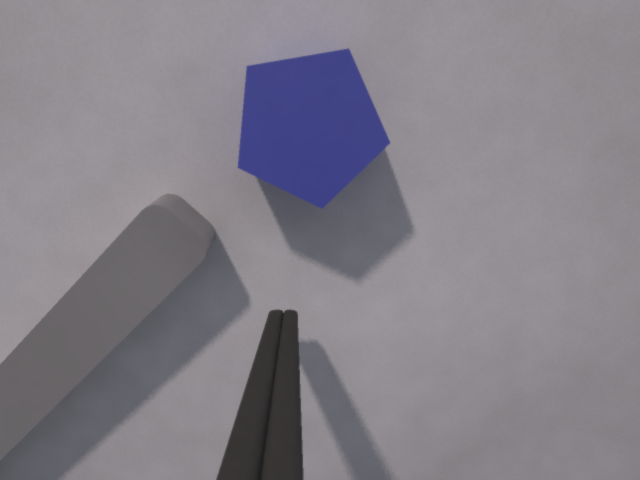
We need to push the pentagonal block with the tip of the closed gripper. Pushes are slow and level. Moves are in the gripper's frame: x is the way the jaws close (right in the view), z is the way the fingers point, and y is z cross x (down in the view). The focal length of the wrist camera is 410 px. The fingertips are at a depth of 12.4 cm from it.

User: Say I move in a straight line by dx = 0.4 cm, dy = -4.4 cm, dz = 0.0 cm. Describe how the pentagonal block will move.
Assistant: It slides along with almost no turn.
